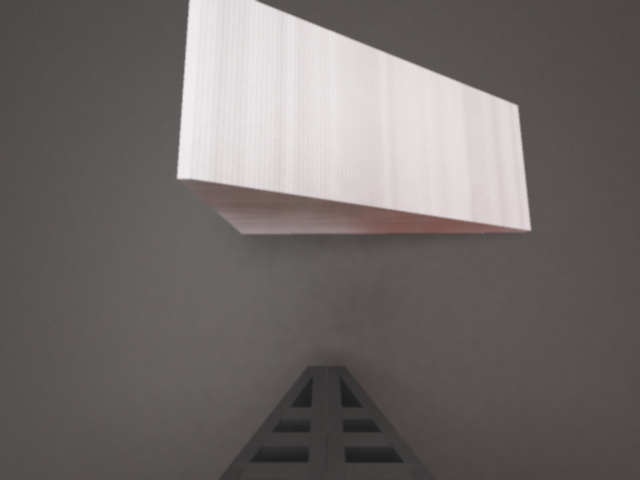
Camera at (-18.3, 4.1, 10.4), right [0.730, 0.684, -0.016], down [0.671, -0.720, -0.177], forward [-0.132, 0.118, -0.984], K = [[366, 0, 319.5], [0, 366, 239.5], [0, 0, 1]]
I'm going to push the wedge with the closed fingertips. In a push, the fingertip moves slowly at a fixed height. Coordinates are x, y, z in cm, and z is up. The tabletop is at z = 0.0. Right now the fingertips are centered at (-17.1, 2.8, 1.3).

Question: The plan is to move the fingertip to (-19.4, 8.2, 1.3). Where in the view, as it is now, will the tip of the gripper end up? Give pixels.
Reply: (400, 159)

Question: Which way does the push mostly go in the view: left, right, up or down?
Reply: up

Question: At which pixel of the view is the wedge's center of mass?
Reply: (342, 148)

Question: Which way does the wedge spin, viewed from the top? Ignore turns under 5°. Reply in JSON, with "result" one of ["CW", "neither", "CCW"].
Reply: {"result": "CCW"}

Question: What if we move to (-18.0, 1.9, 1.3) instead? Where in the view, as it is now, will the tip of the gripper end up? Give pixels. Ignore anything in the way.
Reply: (269, 382)

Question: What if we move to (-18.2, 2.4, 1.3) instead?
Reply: (280, 360)
